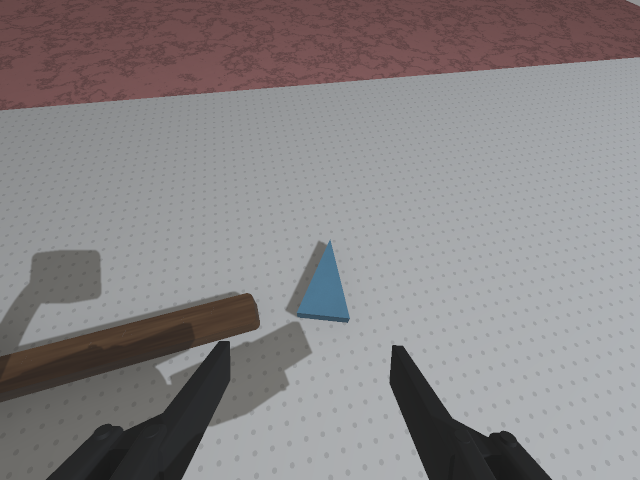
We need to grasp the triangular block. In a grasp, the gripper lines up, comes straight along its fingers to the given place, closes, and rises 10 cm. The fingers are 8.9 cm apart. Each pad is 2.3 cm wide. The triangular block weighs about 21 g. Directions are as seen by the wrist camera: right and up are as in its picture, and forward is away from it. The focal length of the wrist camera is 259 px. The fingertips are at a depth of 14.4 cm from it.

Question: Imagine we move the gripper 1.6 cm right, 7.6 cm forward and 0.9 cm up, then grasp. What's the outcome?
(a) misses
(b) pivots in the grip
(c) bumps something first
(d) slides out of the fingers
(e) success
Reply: e

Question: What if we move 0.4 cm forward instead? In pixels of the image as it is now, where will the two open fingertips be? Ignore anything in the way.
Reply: [232, 357] and [388, 360]

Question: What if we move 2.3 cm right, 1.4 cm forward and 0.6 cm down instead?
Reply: [276, 360] and [422, 363]

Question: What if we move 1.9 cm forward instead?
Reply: [241, 346] and [383, 350]
